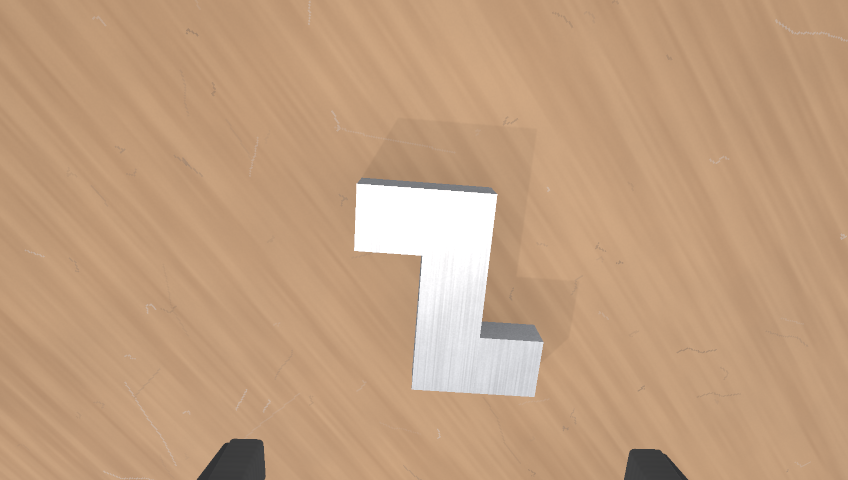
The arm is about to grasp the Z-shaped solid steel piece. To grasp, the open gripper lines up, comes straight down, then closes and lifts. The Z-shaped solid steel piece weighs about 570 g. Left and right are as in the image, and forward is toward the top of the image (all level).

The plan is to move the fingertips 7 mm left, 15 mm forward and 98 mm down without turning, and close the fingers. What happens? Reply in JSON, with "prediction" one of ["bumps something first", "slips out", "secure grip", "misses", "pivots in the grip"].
{"prediction": "secure grip"}
